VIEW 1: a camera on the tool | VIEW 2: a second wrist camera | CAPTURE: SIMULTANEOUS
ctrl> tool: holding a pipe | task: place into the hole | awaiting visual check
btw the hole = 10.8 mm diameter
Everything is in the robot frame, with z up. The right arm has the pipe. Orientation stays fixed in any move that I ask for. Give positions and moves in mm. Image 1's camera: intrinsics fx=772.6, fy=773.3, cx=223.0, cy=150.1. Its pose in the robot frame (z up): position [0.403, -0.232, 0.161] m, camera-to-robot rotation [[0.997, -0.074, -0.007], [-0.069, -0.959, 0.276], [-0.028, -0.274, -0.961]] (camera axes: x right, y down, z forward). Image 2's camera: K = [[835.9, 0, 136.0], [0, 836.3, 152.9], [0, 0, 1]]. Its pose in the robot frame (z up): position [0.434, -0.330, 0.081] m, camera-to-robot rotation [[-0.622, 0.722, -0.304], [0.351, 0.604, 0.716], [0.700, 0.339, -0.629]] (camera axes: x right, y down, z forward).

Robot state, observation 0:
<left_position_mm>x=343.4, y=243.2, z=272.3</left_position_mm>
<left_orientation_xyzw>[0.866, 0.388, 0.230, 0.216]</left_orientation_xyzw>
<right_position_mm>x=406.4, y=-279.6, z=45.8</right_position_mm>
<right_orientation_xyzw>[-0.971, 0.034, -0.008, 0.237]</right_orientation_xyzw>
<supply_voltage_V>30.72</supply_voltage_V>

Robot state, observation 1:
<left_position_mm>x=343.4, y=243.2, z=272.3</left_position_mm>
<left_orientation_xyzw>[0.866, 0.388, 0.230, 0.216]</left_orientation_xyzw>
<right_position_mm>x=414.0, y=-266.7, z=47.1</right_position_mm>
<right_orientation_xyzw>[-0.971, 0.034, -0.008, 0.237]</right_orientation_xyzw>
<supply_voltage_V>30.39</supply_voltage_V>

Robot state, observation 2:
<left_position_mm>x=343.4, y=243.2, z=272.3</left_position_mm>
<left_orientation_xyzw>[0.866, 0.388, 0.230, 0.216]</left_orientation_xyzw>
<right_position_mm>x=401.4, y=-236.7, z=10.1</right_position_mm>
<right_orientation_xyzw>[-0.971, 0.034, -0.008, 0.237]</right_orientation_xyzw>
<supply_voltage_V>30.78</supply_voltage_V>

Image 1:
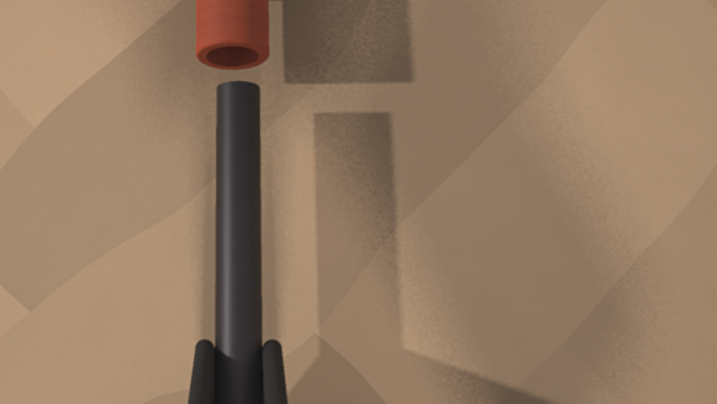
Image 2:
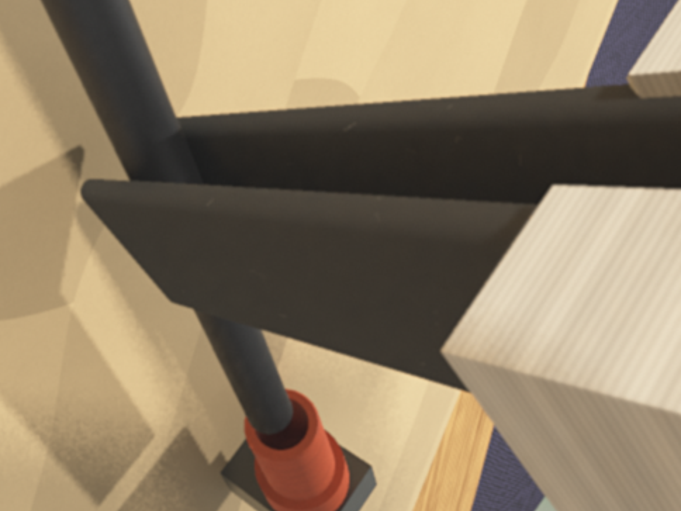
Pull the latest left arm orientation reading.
[0.866, 0.388, 0.230, 0.216]
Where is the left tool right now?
x=343.4, y=243.2, z=272.3
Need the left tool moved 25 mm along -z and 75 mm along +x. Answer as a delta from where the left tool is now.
x=75.0, y=0.0, z=-25.0
